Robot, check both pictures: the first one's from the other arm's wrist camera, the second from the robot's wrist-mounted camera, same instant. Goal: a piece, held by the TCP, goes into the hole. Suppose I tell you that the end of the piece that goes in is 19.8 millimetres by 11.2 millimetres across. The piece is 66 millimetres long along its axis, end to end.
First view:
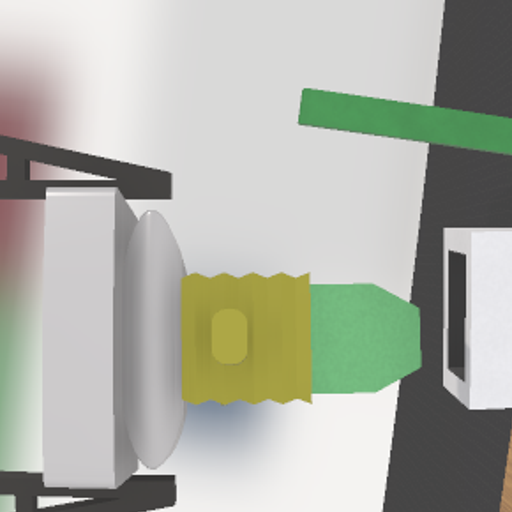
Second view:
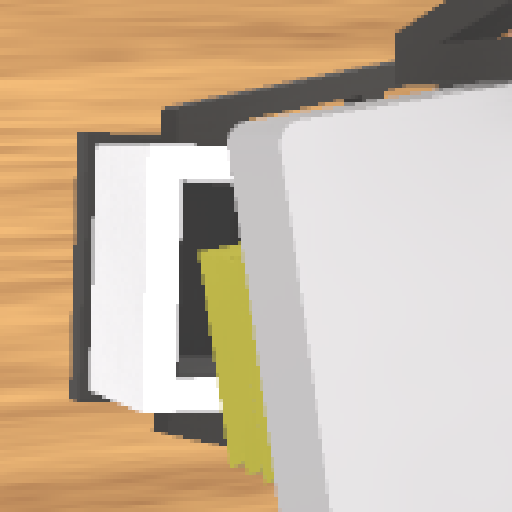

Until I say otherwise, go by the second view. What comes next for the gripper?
Turn the piece 11° clockwise, as seen from its tail end. Move the piece 4.9 mm up in the image and 1.0 mm farther from the camera. Then guide it straight in.

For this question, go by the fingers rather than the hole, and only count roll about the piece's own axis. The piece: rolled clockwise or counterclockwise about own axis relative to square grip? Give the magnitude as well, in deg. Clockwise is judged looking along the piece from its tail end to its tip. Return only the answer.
Counterclockwise, 9°

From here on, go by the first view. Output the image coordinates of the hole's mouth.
(456, 314)

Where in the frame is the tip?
(417, 338)

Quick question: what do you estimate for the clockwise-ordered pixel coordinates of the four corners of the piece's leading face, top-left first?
(413, 310), (419, 308), (421, 367), (415, 367)

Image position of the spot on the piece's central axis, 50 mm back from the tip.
(148, 340)

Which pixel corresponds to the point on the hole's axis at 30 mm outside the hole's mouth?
(295, 316)

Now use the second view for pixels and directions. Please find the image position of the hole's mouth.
(237, 279)

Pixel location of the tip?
(242, 323)

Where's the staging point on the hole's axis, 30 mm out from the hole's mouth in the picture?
(339, 298)

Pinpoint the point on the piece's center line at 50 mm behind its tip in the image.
(435, 370)

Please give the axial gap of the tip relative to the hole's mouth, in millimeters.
7.1 mm

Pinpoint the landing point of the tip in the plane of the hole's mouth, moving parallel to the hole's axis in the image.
(221, 318)

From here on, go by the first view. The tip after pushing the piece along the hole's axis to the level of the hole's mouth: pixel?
(454, 337)

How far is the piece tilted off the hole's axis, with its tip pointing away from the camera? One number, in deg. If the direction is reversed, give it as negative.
0
